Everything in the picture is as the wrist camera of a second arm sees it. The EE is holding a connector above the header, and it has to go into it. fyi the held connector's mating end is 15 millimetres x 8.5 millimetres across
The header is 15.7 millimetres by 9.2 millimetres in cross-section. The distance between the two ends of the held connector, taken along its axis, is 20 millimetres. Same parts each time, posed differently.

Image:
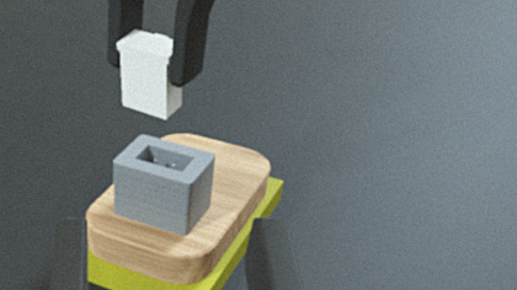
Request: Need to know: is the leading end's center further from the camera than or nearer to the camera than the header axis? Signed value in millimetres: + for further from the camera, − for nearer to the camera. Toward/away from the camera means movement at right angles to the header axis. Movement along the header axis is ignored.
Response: +6.6
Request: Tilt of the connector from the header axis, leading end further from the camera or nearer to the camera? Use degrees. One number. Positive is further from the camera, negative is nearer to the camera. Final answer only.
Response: +5
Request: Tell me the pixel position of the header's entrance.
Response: [164, 158]

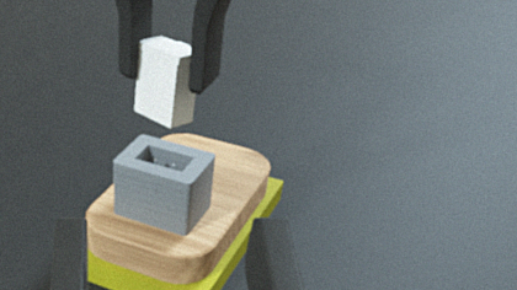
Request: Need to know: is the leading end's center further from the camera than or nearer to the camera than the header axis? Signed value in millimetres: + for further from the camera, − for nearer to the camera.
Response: -1.8
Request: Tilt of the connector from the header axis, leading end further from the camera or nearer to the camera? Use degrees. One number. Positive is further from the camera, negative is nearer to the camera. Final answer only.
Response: -6
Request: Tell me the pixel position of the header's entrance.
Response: [164, 158]

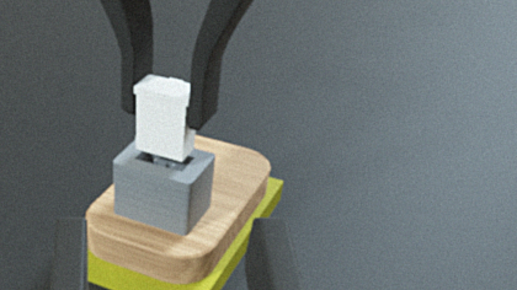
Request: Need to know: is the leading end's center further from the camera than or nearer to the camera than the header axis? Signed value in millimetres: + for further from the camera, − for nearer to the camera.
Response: 0.0
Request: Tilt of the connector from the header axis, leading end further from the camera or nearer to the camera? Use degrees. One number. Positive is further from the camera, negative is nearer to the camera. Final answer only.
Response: 0
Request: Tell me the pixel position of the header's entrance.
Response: [164, 158]

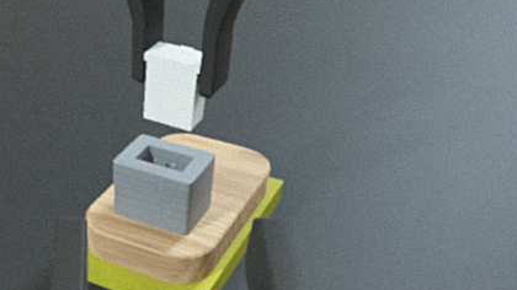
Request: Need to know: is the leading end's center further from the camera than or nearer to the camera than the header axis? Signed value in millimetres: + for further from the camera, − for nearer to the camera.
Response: +4.7
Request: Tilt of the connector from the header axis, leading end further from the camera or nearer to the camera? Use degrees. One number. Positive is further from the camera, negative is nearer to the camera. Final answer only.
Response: +1
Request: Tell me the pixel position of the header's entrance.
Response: [164, 158]

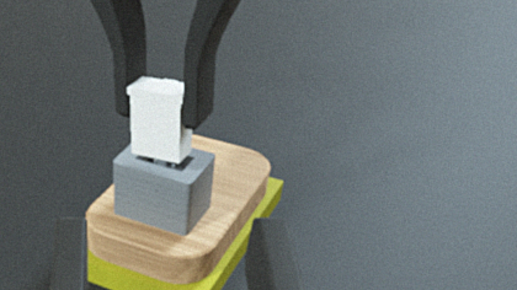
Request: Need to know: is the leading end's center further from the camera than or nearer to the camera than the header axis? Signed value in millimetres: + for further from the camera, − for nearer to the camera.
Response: -5.0
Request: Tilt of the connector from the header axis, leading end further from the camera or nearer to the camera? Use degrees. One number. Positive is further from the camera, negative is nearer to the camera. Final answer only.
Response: -4
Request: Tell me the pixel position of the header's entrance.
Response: [164, 158]

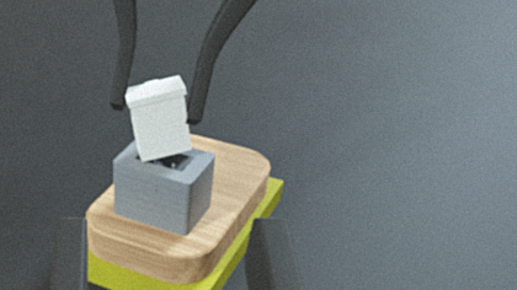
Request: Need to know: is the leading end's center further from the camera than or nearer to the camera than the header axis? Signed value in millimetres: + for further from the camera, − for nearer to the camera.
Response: +1.8
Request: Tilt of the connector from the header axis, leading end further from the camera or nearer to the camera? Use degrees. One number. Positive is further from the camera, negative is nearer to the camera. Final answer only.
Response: -1
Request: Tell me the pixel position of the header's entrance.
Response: [164, 158]

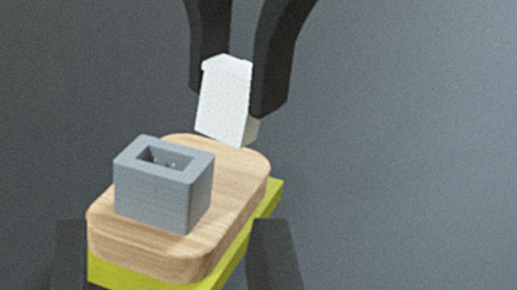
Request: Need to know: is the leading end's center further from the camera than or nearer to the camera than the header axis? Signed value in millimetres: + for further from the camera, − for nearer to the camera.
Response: -5.3
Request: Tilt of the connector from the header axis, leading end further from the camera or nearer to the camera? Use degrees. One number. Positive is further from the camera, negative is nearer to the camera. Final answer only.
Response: -2
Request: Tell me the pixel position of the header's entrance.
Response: [164, 158]
